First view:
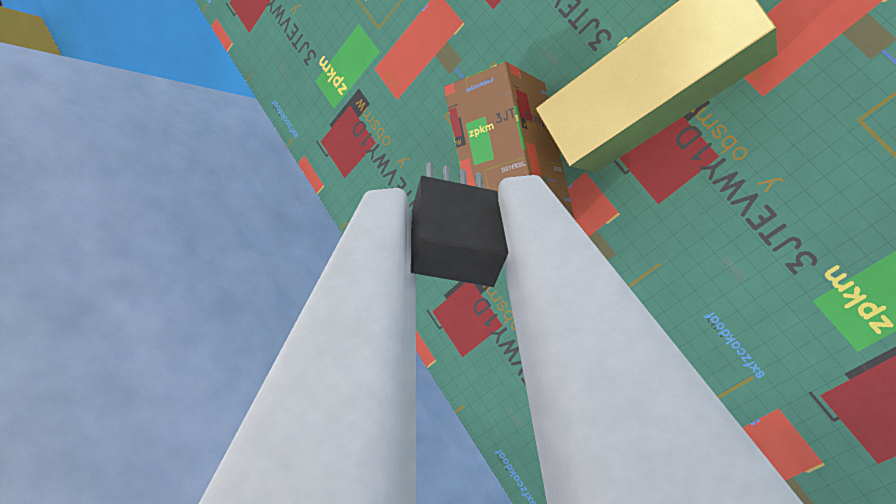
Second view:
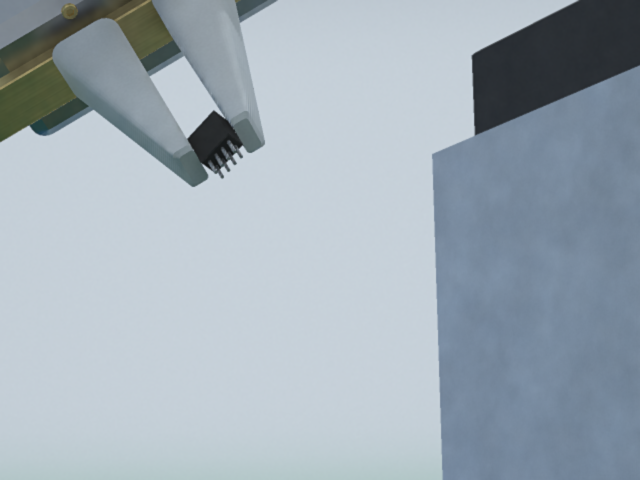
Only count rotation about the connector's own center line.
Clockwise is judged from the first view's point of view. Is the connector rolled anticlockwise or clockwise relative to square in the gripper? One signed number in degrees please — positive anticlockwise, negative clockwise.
-20
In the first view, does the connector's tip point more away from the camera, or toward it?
Away
